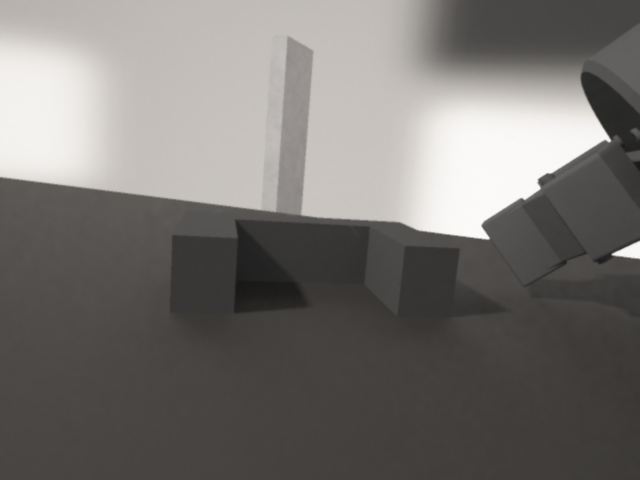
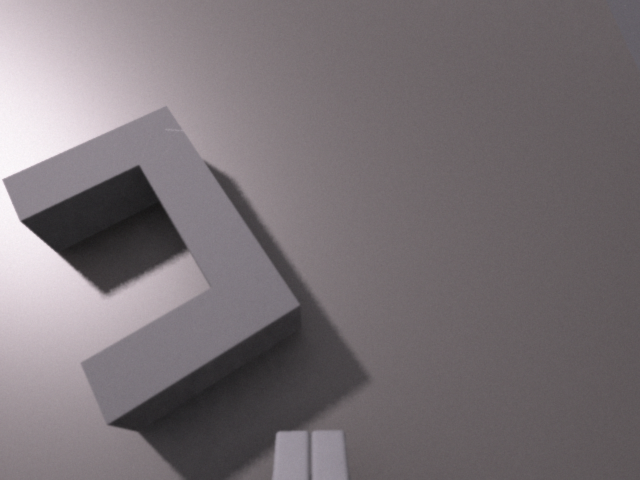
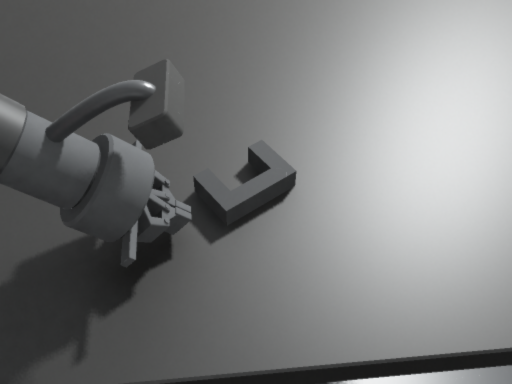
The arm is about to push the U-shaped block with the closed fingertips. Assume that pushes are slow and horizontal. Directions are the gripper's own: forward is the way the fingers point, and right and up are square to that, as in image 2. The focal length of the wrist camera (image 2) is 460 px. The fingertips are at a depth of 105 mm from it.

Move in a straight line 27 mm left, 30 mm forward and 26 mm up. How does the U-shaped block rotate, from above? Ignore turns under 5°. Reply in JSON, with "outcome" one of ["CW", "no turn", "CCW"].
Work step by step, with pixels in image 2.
The push goes from (311, 473) to (208, 309).
In image 2, it goes mostly up.
The center of mass is at (170, 245). Projected to the push's height, it's at (167, 239).
The push's line passes through the center of mass.
Pushing up, through the center of mass, slides it with almost no turn.
Answer: {"outcome": "no turn"}

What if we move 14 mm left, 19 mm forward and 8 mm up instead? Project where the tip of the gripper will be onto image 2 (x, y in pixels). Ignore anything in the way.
(257, 391)

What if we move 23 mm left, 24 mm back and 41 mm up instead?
(154, 411)

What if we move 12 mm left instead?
(256, 475)
